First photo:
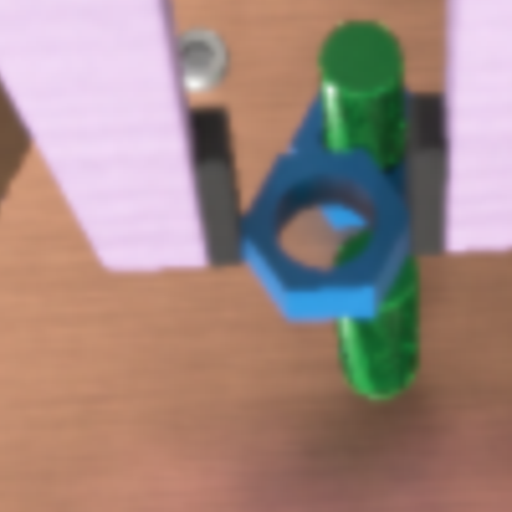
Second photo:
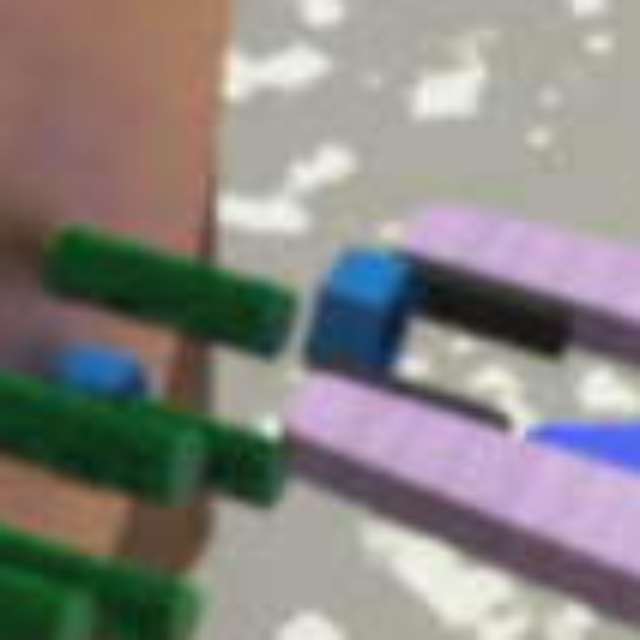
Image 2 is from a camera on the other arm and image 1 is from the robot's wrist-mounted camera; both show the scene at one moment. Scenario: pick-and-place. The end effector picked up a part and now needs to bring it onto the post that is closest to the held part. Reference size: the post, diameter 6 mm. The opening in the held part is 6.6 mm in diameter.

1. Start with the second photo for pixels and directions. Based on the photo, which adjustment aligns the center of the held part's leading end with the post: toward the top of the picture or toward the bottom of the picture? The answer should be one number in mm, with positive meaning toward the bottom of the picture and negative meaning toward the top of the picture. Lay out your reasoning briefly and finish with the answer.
Leading end at x=328, y=313, post at x=284, y=326
Gap along the axis ≈ 2.2 mm
Pushed straight on, it lands at x=300, y=305
Its miss has a component of 24.8 px toward the top of the picture
Scale that way ≈ 13.52 px/mm
Offset = 24.8 / 13.52 = 1.8 mm
Answer: 1.8
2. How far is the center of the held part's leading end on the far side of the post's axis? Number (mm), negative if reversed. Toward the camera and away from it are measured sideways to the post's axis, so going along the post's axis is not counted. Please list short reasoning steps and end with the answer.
The second photo: leading end at x=328, y=313, post at x=284, y=326
The first photo: leading end at x=327, y=252, post at x=375, y=267
Let g be the gap along the axis, d the offset away from the second photo's camera, and s the offset downward in the second photo
s ≈ -1.8 mm
In the second photo it looks 2.9 mm out along the axis: 0.96 g + 0.29 d = 2.9
In the first photo it looks -3.1 mm across the axis (right is positive): -0.74 d + 0.67 s = -3.1
Solving: g = 2.2 mm, d = 2.6 mm
Answer: 2.6
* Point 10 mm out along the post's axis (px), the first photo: x=372, y=208
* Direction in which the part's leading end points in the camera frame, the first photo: [-0.01, 0.30, 0.95]
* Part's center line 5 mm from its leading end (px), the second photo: x=390, y=333
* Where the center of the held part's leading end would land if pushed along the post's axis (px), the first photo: x=328, y=265
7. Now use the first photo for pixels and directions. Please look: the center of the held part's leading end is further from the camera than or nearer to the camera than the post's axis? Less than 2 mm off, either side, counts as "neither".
neither
